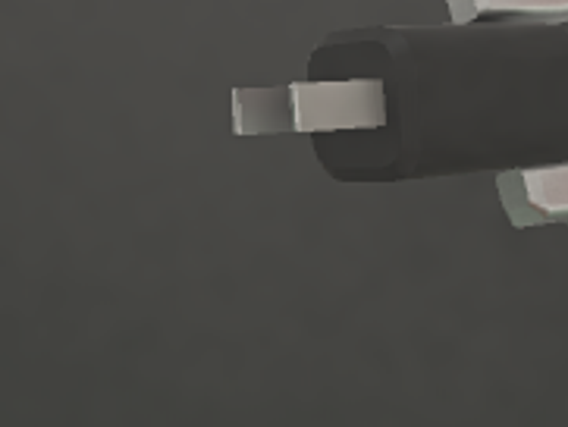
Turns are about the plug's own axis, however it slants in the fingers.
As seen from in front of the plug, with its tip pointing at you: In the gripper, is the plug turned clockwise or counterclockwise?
clockwise
